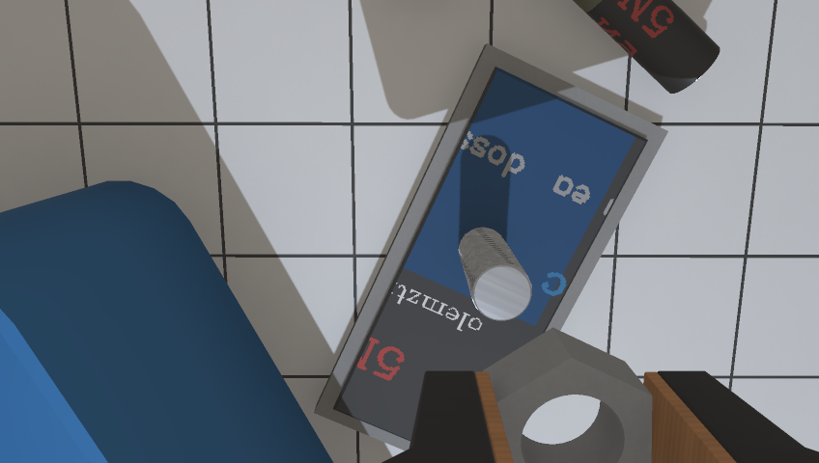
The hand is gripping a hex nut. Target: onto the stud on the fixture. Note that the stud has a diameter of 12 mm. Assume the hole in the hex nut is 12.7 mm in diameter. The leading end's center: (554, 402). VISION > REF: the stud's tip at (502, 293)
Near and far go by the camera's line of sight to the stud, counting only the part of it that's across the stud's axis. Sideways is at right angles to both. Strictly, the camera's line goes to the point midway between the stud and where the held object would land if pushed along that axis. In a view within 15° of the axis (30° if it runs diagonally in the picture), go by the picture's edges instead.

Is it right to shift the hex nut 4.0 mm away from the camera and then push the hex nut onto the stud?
Not yet. That move goes the wrong way. Shift the hex nut 4.0 mm toward the camera. Then slide it straight on.
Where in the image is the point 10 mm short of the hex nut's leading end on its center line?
(572, 441)
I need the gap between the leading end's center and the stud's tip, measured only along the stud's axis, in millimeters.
37.7 mm
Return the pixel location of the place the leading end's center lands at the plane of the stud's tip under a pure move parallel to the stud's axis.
(511, 310)
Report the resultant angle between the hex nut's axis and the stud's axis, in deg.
0°
